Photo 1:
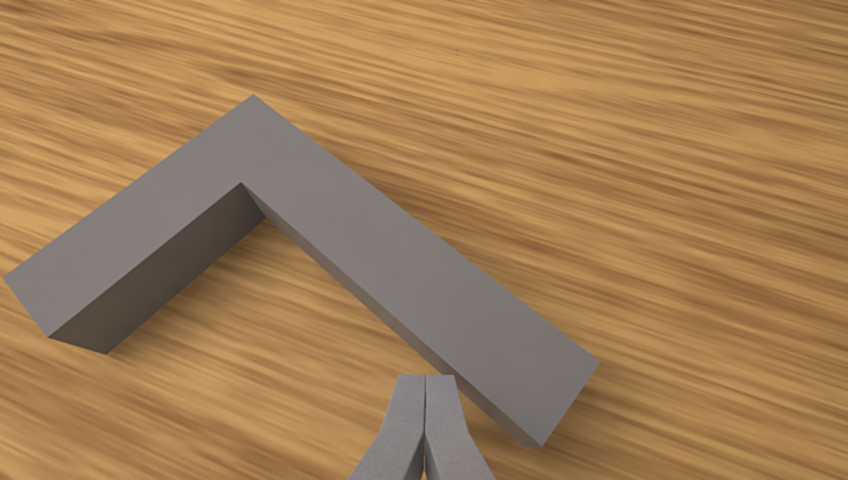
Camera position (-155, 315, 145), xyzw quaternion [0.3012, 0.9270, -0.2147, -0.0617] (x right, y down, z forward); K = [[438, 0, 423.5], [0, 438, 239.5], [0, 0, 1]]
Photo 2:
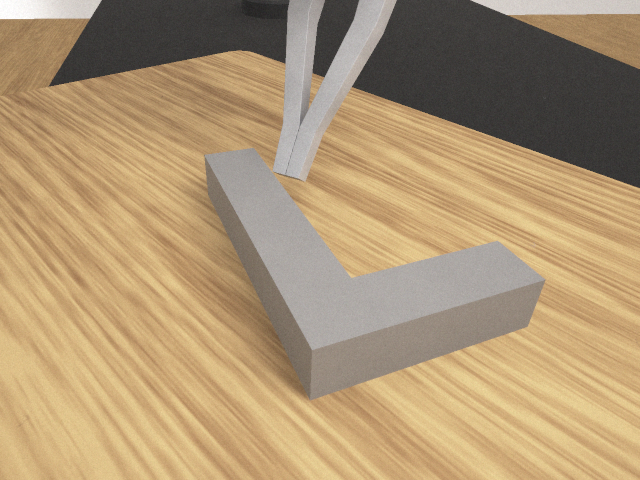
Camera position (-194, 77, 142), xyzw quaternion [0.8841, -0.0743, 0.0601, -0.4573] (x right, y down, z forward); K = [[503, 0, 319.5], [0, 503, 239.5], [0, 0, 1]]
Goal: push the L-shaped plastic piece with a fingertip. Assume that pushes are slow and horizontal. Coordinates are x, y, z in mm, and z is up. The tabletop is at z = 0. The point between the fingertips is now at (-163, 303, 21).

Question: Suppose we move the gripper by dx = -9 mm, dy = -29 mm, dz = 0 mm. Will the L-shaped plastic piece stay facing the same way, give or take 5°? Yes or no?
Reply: No

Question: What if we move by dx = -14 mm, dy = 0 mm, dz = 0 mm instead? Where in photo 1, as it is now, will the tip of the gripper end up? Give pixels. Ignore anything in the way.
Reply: (468, 359)

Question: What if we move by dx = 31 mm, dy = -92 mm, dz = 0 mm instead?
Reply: (183, 210)
